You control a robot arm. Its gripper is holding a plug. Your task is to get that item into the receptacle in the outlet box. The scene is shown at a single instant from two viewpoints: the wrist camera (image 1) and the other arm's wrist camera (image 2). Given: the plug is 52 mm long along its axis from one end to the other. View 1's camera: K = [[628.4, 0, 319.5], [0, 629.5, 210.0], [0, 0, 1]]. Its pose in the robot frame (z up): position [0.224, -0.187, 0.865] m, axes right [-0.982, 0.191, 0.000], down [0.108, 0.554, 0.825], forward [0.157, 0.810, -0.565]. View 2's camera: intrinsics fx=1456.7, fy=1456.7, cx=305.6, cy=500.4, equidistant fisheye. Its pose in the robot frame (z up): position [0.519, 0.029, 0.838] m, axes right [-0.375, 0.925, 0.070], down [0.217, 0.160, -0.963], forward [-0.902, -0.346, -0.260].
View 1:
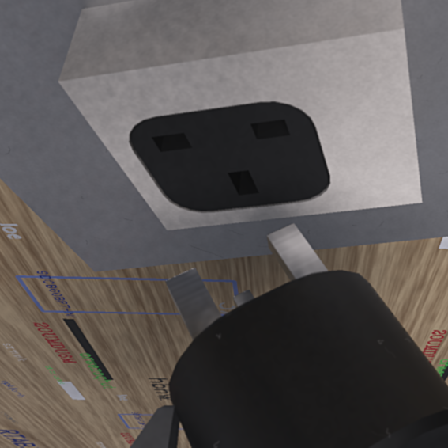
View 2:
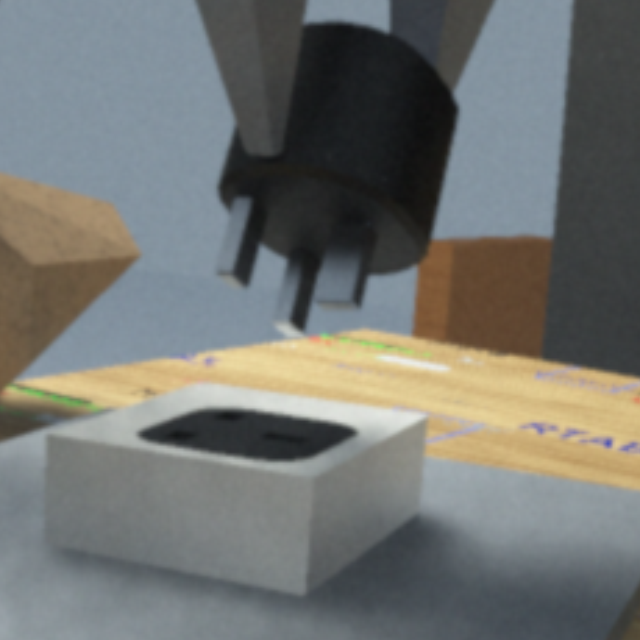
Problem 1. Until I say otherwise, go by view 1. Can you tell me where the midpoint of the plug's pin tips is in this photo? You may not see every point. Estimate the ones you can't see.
(238, 282)
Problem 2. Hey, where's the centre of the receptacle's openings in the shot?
(234, 163)
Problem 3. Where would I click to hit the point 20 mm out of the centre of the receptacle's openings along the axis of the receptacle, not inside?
(226, 238)
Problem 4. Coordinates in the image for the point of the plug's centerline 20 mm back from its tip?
(280, 354)
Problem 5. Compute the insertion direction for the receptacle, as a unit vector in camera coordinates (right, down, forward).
[0.00, -0.83, 0.56]
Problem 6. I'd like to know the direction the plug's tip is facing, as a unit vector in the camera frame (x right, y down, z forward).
[-0.50, -0.64, 0.59]
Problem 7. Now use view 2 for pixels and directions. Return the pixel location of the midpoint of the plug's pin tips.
(302, 307)
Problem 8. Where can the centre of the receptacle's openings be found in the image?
(250, 432)
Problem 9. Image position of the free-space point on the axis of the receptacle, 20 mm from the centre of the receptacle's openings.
(256, 330)
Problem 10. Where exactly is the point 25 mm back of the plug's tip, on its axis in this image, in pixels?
(331, 192)
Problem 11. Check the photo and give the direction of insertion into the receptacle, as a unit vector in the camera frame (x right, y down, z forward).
[-0.07, 0.96, 0.26]
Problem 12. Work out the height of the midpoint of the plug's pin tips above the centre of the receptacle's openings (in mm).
26
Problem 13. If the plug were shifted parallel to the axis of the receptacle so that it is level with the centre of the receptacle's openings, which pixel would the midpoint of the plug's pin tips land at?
(293, 438)
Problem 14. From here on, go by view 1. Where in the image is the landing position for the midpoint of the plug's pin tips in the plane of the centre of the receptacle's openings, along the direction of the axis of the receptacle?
(246, 186)
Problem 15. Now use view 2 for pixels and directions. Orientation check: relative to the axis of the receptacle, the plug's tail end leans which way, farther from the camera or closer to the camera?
Farther
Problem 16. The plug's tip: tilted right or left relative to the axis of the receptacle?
Left
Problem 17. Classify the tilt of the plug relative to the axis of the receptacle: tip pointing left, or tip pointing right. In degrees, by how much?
10° left
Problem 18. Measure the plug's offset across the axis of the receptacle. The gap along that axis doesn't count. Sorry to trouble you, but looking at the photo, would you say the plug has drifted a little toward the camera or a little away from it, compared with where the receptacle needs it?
toward
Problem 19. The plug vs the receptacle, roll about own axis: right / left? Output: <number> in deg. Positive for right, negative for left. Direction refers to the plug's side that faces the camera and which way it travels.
-11
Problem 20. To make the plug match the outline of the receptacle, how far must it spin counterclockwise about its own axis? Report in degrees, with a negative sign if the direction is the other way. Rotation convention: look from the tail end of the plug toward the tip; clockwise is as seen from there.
11
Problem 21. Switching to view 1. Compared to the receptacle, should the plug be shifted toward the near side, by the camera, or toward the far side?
Toward the near side, 8 mm.
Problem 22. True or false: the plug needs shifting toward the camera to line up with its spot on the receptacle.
True
